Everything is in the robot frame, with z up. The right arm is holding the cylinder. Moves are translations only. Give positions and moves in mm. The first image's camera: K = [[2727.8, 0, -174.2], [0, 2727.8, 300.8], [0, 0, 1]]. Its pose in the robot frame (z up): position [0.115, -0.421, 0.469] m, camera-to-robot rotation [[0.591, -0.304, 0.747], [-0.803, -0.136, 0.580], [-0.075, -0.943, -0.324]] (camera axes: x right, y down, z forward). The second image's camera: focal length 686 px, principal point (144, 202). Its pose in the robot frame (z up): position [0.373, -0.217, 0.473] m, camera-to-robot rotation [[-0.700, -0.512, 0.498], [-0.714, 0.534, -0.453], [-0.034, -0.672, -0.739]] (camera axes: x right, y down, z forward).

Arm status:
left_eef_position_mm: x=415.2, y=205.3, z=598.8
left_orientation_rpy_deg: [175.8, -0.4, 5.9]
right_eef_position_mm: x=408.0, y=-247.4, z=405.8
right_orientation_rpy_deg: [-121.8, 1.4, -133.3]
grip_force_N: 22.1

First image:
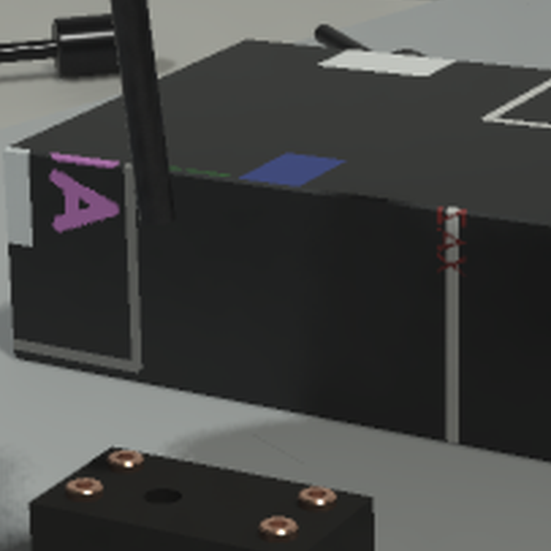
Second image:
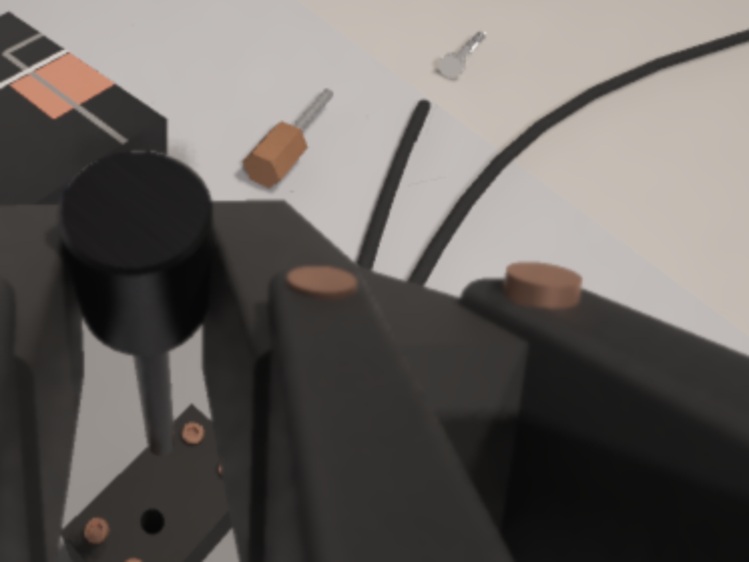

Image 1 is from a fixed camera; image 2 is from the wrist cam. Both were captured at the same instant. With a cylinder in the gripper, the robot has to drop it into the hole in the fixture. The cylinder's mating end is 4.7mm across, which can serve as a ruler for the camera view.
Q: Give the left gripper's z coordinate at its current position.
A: 598.8

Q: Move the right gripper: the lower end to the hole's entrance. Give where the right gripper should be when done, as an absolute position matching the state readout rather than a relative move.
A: x=409.6, y=-245.6, z=366.0
